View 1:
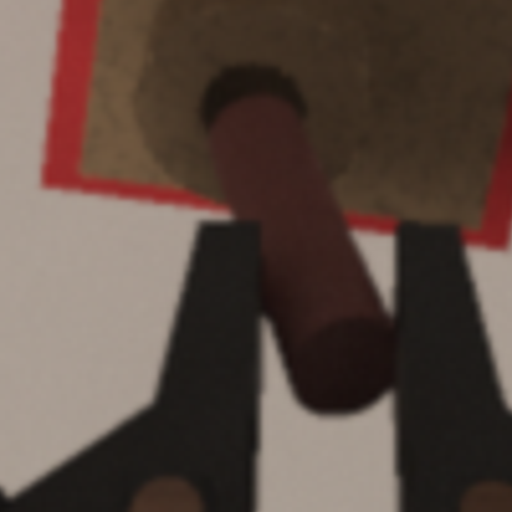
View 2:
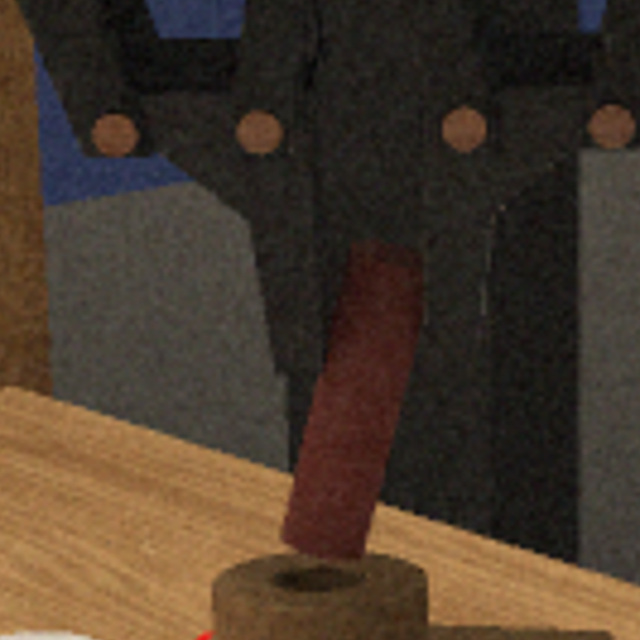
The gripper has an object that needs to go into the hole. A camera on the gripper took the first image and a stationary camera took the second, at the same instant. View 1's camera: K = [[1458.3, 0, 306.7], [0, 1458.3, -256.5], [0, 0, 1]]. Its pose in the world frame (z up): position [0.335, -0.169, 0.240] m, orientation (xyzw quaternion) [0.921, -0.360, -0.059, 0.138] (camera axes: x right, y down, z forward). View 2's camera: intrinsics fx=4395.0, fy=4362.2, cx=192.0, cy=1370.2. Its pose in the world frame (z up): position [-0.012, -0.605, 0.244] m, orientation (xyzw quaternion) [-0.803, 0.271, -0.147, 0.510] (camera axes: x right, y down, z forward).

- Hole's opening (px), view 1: (252, 110)
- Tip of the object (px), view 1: (255, 137)
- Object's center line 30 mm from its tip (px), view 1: (336, 340)
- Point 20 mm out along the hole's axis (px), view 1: (242, 231)
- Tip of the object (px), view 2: (321, 546)
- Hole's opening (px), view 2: (319, 578)
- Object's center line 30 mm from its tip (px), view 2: (386, 283)
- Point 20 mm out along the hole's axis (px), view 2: (314, 400)
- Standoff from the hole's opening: 0.0039 m
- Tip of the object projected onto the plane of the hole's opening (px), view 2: (322, 580)
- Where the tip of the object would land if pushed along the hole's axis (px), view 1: (256, 116)
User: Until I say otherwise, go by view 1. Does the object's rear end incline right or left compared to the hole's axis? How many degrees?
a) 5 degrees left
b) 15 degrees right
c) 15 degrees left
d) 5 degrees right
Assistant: b
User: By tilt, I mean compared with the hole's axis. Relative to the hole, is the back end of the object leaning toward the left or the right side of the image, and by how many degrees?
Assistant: Toward the right side, 15 degrees
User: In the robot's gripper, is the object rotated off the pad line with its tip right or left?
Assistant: Left
